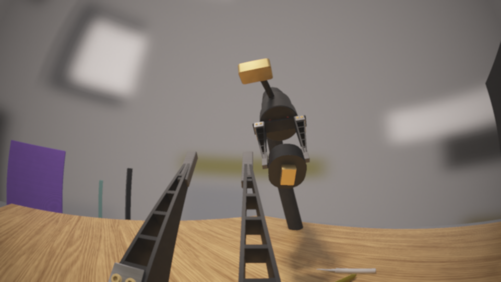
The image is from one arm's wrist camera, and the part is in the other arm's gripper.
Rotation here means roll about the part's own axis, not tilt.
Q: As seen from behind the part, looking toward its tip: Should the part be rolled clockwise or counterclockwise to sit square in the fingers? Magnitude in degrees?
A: 12° clockwise
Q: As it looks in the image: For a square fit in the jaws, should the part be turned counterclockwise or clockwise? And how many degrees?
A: 12° counterclockwise
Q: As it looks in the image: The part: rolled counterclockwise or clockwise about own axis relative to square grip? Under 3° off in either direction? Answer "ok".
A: Clockwise
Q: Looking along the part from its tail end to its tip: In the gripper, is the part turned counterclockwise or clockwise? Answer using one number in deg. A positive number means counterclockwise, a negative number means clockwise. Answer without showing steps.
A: 12
